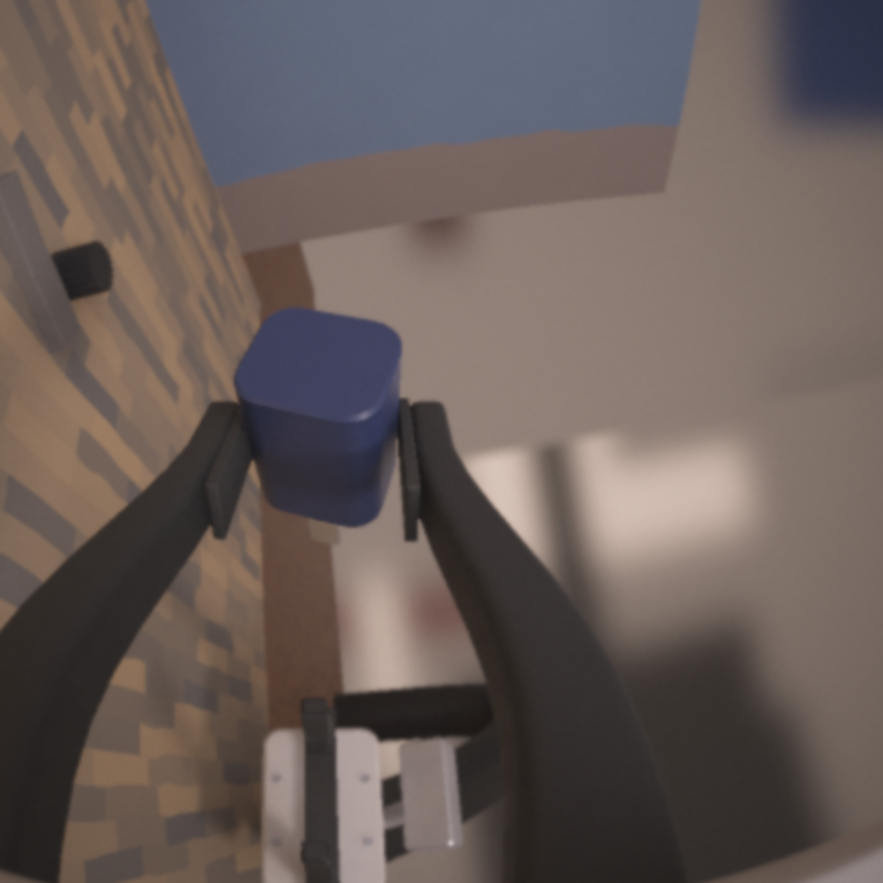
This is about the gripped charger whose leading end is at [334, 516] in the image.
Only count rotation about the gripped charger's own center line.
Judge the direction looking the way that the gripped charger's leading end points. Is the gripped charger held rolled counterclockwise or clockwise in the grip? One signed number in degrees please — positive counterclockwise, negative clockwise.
-15
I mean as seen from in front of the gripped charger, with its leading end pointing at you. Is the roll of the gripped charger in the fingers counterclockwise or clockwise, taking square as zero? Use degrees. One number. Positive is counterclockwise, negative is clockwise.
15
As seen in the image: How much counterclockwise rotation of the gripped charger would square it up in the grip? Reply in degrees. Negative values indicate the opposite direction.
15
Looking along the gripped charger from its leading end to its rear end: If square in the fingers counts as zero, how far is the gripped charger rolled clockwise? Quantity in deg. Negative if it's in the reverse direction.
-15
